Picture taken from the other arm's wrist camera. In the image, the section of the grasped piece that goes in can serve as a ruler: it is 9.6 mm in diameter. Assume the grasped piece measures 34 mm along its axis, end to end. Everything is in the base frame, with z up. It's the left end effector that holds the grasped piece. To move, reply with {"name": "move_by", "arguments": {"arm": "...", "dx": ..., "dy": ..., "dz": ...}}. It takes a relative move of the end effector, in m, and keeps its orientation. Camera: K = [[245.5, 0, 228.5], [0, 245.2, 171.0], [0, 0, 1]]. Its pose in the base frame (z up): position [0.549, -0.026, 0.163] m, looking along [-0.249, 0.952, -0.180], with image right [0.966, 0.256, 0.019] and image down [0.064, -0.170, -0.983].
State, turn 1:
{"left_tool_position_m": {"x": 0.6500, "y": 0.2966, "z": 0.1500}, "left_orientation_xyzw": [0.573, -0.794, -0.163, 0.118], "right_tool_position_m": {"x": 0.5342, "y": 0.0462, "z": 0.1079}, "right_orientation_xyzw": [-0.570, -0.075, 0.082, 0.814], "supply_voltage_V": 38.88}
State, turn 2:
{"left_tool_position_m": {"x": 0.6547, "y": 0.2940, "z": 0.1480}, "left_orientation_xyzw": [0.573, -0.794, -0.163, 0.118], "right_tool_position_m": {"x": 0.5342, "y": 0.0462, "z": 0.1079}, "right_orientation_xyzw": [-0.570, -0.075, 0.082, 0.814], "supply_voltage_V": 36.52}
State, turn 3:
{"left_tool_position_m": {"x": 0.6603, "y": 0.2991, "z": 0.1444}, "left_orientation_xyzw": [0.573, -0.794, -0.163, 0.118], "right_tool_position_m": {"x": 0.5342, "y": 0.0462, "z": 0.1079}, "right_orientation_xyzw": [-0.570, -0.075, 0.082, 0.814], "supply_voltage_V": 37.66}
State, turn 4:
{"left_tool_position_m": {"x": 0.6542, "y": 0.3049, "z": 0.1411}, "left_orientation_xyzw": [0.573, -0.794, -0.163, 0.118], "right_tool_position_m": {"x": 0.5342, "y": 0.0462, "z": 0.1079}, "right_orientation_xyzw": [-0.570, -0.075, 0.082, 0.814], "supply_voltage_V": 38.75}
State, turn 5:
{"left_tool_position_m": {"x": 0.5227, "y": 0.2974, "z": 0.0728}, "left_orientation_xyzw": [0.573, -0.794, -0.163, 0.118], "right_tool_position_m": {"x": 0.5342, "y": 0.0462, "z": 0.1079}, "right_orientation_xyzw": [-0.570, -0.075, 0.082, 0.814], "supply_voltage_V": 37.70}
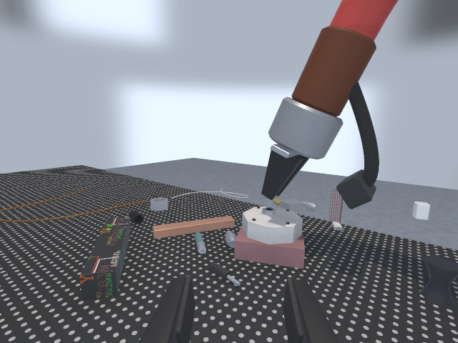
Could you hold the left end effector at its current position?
{"name": "move_by", "arguments": {"arm": "left", "dx": 0.0000, "dy": 0.0000, "dz": 0.0000}}
